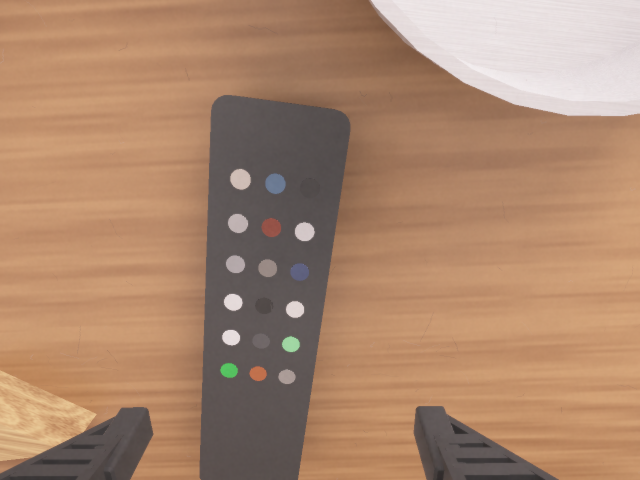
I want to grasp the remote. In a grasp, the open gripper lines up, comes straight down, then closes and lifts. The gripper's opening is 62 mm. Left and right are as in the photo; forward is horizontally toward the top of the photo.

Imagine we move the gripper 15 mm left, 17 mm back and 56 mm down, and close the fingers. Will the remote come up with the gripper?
No.

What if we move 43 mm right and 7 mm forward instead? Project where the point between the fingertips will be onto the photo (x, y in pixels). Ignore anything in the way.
[470, 396]

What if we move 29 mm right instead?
[407, 420]

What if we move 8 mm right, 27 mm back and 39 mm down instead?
[317, 394]

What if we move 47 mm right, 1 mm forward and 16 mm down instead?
[459, 370]

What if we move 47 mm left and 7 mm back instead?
[91, 443]
